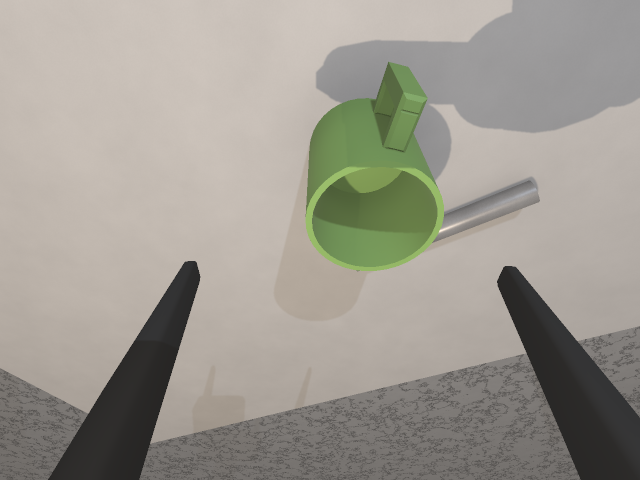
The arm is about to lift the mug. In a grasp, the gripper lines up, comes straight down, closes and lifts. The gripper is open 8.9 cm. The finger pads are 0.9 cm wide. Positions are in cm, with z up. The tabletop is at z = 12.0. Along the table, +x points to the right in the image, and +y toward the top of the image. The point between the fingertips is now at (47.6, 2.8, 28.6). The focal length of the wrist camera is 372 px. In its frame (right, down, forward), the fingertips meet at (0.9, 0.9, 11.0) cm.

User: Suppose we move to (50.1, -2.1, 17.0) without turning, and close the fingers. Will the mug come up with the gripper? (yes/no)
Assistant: yes

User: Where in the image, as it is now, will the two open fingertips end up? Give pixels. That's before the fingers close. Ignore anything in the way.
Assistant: (302, 195) and (446, 197)
